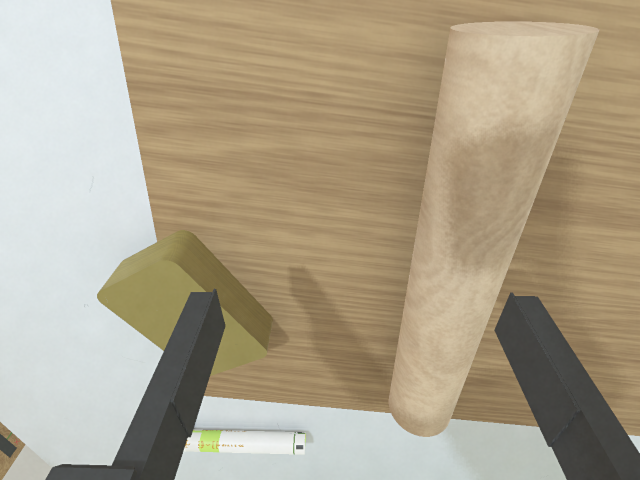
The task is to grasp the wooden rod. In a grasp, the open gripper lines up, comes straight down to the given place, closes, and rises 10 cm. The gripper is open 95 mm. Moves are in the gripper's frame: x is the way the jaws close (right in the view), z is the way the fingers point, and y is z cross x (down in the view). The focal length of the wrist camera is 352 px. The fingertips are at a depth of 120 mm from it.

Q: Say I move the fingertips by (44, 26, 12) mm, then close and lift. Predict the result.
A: The fingers miss it, and close on air.
